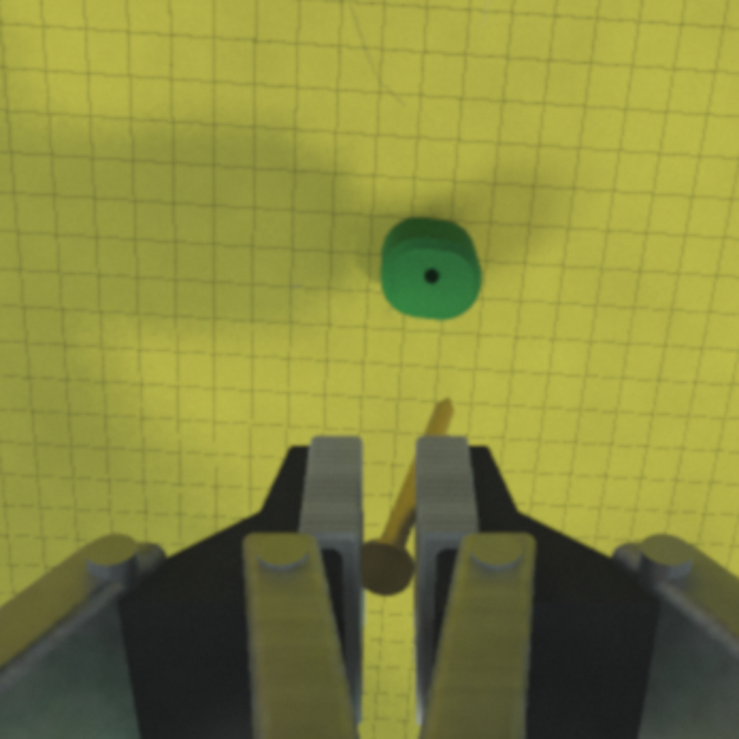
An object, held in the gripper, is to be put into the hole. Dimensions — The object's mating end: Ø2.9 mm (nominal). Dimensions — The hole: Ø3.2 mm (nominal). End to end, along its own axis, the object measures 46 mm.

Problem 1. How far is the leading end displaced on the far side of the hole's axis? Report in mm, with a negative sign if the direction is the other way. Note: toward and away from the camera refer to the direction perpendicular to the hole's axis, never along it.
0

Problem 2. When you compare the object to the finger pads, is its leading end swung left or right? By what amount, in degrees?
Right, 11°

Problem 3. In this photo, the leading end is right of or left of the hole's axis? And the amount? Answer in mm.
0 mm

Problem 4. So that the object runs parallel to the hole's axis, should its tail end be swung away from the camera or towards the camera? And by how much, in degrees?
Away, 2°

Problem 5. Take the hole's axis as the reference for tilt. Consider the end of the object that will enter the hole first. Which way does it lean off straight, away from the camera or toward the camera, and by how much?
Away from the camera, 2°

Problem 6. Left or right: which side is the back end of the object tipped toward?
Left

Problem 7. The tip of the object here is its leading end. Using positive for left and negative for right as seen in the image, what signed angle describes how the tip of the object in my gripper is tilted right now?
-11°
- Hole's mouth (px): [431, 276]
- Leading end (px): [448, 398]
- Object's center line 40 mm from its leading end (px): [393, 541]
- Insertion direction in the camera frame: [0.00, -0.40, 0.91]
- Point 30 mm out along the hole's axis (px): [438, 327]
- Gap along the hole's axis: 60 mm
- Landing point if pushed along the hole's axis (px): [432, 276]
